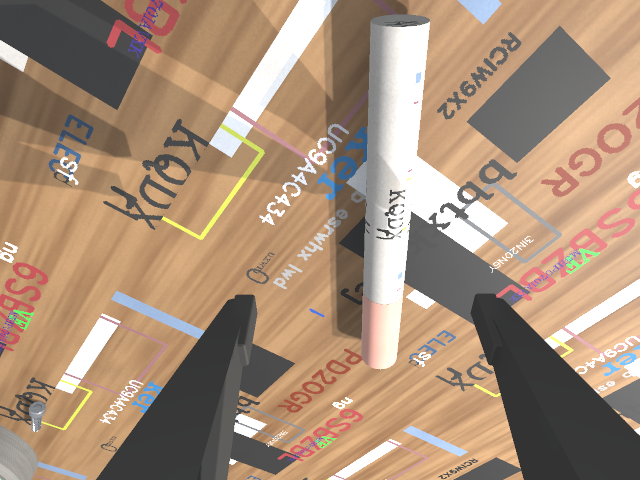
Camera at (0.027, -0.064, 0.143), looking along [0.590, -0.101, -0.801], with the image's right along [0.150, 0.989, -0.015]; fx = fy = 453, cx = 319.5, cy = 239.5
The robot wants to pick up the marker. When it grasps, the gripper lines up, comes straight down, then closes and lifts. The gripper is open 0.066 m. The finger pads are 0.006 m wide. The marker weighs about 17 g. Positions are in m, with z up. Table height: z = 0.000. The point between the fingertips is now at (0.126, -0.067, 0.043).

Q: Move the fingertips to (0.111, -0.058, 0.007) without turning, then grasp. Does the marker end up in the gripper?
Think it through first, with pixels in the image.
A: Open fingertips: (282, 197) and (471, 195)
Their height above the table: 0.007 m
Way in: clear.
The fingers overlap it by 0.009 m from their tips.
Width at the pads: 0.016 m
Once gripped, the pads press on it head-on.
Weight: about 17 g
Center of mass: (386, 230), 0.014 m horizontally from the middle of where it's gripped
The pads can hold that.
Answer: Yes.

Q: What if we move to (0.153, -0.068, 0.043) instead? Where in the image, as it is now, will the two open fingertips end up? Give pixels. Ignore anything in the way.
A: (271, 359) and (465, 359)

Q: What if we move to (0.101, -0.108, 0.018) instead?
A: (126, 206) and (326, 204)

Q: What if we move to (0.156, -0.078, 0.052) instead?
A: (239, 389) and (437, 389)

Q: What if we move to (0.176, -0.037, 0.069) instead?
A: (373, 464) and (581, 464)

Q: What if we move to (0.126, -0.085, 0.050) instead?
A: (192, 326) and (413, 326)

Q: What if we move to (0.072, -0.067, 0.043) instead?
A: (203, 141) and (483, 137)
